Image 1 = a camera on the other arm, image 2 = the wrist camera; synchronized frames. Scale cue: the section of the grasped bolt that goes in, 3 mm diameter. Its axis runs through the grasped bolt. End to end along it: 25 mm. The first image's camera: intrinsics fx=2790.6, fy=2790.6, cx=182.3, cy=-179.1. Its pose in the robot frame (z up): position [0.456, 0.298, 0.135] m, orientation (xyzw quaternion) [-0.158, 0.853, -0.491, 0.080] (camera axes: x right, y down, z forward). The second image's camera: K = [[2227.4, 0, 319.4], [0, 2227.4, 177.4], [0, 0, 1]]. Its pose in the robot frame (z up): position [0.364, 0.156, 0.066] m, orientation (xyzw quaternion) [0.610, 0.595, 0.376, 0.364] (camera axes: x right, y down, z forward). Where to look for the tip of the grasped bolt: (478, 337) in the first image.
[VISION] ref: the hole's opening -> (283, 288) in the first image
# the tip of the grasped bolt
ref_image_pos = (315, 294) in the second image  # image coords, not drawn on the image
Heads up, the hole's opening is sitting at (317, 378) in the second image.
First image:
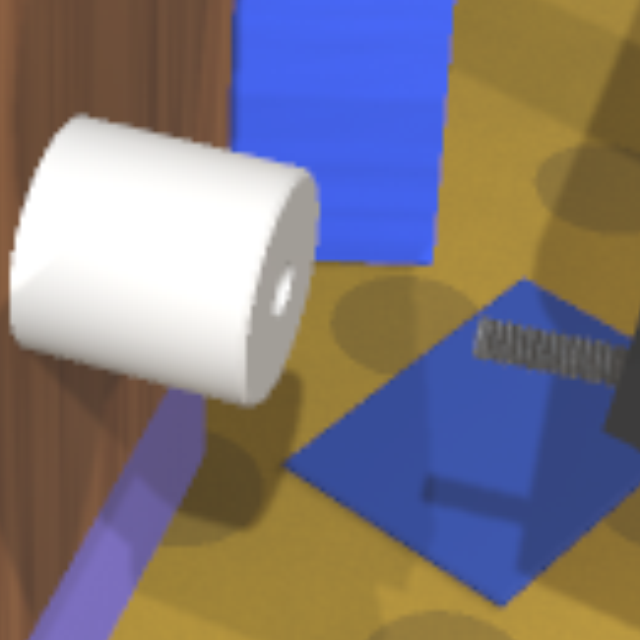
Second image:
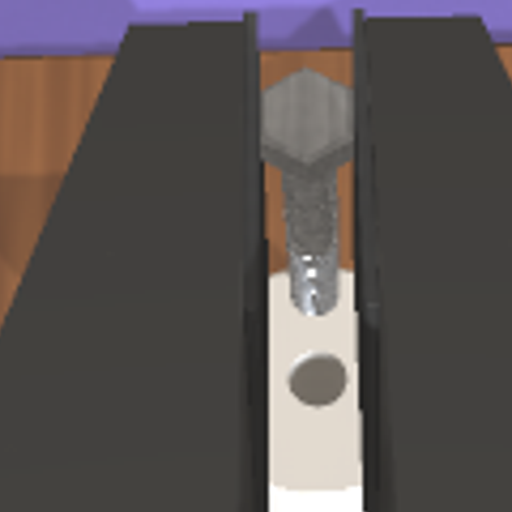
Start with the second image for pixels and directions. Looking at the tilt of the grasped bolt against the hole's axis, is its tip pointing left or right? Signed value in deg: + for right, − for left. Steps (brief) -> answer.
Tip at (315, 294)
20 mm back along its center line: (308, 155)
If it were straight, that would be at (310, 138)
The difference has a component of 2.7 px left
At about 19.4 px/mm, that's 2.7 / 19.4 = 0.1 mm
Its back end leans asin(0.1 / 20) = 0° that way
Answer: 0
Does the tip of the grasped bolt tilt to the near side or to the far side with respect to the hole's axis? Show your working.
If it were straight, the grasped bolt would be seen about 24° from end-on
It's seen about 21° from end-on
Its back end leans 24 - 21 = 3° to the near side, so its tip points to the far side
Answer: Far side
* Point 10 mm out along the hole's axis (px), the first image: (424, 324)
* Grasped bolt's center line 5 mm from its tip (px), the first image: (552, 352)
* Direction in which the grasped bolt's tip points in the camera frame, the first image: [-0.94, -0.14, 0.31]
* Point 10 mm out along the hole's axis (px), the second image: (315, 318)
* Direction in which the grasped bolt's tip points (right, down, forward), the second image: [0.02, 0.41, 0.91]
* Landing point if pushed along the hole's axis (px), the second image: (317, 379)
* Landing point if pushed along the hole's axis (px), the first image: (283, 287)
